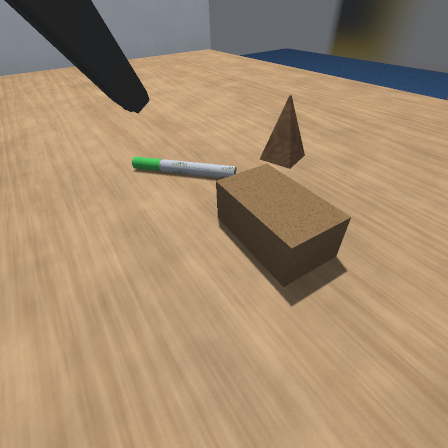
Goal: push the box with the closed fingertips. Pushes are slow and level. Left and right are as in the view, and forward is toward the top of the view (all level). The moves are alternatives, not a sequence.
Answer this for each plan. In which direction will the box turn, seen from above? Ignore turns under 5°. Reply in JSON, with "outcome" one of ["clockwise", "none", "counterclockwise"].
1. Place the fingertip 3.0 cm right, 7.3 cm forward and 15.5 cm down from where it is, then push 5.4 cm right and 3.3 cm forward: {"outcome": "counterclockwise"}
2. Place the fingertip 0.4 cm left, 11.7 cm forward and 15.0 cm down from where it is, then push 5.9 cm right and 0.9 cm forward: {"outcome": "none"}
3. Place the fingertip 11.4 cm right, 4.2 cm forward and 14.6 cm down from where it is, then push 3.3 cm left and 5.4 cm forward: {"outcome": "none"}
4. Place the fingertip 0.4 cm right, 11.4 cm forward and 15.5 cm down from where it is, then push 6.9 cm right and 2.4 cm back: {"outcome": "counterclockwise"}
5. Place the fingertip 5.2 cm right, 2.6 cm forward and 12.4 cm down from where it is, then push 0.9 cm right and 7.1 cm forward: {"outcome": "counterclockwise"}
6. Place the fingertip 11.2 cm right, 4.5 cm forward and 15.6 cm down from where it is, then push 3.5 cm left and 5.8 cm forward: {"outcome": "none"}
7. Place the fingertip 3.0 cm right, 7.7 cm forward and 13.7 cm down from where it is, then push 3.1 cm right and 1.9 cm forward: {"outcome": "counterclockwise"}
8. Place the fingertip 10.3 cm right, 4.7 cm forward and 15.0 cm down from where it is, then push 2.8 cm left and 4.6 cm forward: {"outcome": "none"}
